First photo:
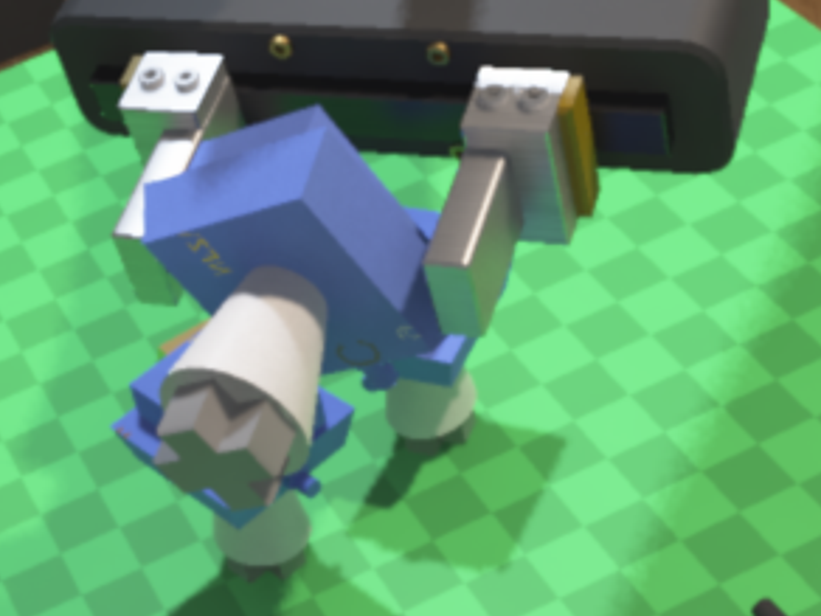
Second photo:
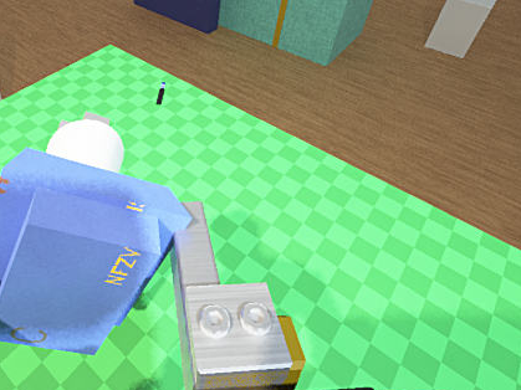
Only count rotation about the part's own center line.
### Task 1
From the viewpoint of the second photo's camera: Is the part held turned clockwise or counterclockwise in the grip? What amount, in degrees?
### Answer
24° clockwise
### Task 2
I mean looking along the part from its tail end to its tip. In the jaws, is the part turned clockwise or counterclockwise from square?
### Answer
clockwise
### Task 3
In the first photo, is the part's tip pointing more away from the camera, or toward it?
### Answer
toward
